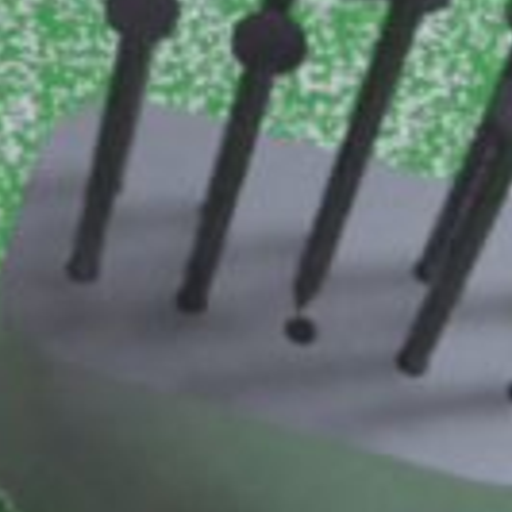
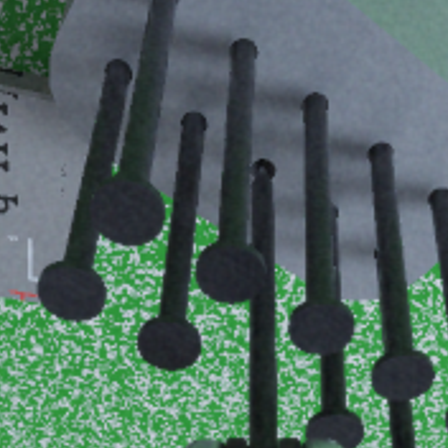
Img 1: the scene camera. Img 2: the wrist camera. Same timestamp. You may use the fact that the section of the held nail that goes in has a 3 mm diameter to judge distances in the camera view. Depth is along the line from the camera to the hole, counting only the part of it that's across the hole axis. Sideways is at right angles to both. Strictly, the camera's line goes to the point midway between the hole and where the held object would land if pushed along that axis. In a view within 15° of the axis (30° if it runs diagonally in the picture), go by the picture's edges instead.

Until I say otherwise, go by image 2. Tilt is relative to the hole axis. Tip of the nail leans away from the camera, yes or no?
Yes
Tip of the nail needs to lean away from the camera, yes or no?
No
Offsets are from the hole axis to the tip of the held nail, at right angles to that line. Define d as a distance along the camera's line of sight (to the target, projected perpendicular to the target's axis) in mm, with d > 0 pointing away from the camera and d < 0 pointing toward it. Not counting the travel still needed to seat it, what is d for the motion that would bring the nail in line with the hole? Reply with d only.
1
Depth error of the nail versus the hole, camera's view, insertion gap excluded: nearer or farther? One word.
nearer
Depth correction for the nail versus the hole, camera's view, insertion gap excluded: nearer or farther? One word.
farther
